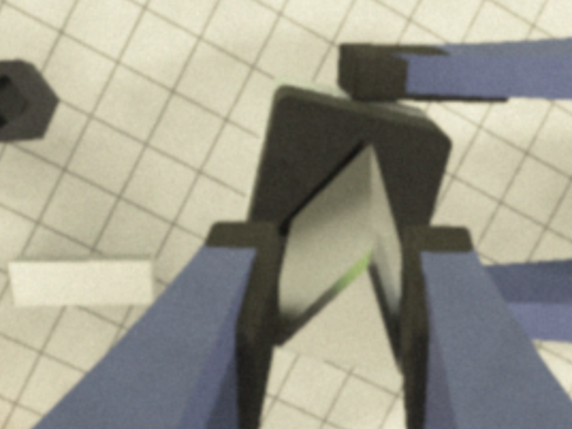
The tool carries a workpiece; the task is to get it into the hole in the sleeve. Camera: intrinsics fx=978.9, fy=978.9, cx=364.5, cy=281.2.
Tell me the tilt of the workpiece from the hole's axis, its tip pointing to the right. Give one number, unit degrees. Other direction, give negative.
8
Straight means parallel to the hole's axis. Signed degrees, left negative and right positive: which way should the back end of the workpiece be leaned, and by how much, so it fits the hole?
+8°
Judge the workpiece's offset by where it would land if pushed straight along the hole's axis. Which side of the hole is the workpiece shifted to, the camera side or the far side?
The camera side, 3.4 mm.
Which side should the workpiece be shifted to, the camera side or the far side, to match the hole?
The far side, 3.4 mm.
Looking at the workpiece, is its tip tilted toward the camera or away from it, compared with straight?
toward
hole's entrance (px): x=344, y=211
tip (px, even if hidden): x=354, y=201
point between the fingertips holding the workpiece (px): x=340, y=276
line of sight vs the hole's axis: 16°
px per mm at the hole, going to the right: 5.6
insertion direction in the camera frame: [-0.11, -0.33, 0.94]
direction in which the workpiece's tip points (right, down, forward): [0.01, -0.40, 0.91]
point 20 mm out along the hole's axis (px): x=355, y=244
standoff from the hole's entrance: 8.2 mm
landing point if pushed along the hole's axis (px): x=350, y=190
